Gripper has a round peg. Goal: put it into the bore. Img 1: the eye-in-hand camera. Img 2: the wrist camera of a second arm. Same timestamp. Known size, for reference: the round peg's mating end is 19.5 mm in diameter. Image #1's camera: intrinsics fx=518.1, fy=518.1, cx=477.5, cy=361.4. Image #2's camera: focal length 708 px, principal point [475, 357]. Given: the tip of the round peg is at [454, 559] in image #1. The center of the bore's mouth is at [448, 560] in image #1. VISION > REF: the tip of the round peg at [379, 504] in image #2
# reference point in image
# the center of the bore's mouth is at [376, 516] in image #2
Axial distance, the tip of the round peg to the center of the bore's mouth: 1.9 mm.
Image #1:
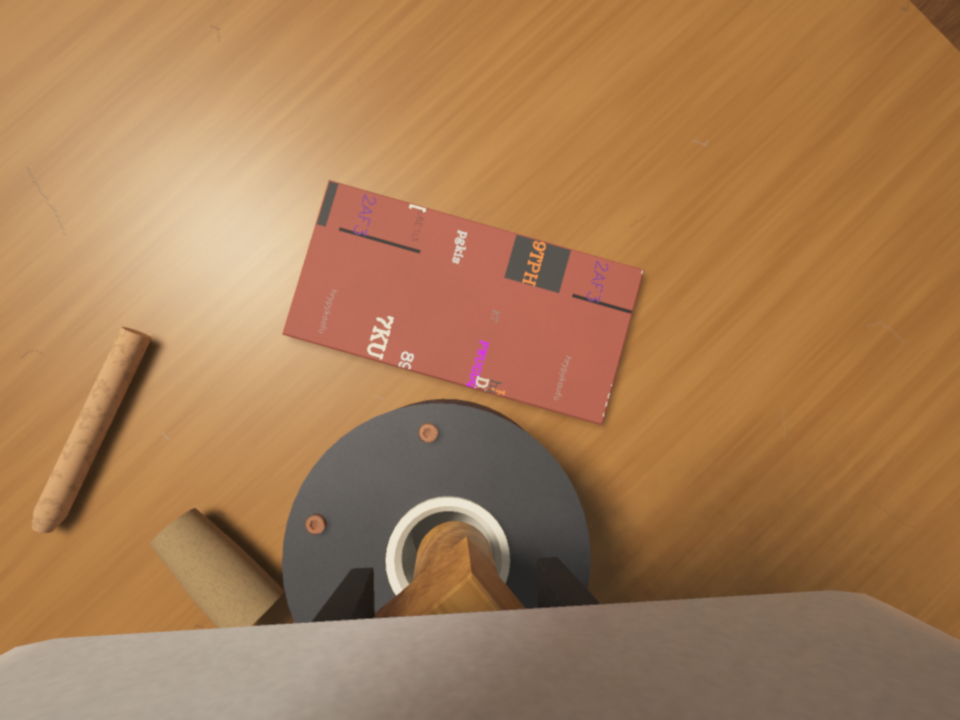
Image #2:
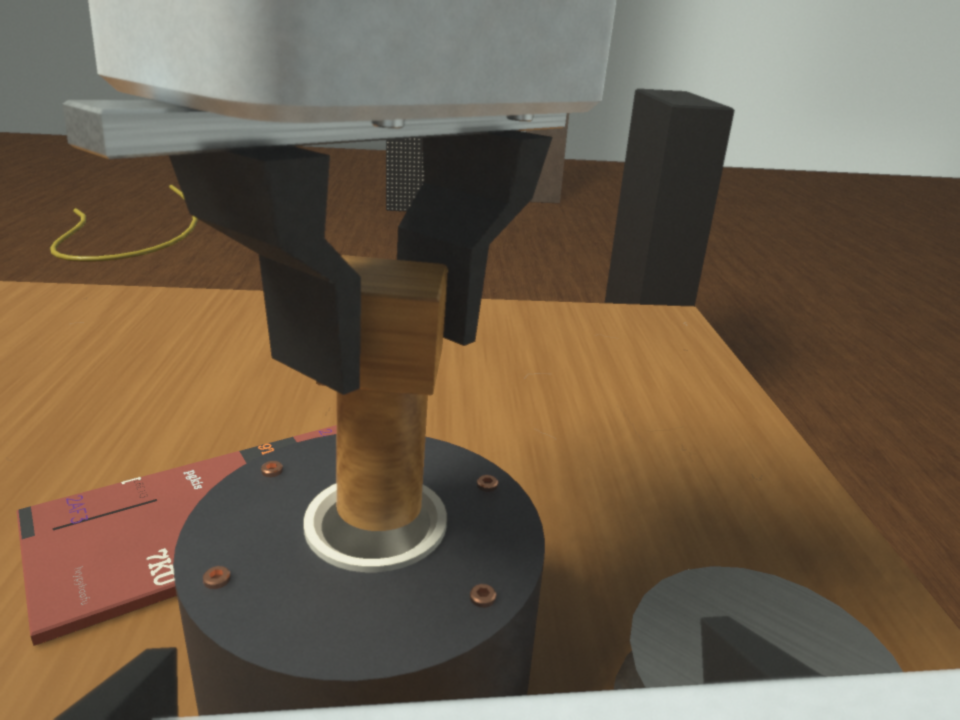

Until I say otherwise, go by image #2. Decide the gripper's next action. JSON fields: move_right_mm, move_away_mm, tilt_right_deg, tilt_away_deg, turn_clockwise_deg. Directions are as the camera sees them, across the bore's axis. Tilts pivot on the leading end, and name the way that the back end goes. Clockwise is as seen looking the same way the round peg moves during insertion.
{"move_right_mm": -0.7, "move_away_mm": -1.8, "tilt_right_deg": -2, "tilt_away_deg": -2, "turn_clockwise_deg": 0}
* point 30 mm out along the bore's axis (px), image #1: [441, 610]
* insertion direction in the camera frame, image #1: [-0.02, 0.04, 1.00]
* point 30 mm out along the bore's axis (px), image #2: [374, 403]
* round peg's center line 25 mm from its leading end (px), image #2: [382, 409]
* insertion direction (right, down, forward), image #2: [-0.05, 0.90, 0.44]
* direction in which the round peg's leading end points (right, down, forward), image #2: [-0.08, 0.91, 0.41]
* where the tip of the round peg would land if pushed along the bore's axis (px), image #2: [379, 511]
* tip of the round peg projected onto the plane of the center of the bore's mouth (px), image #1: [454, 556]
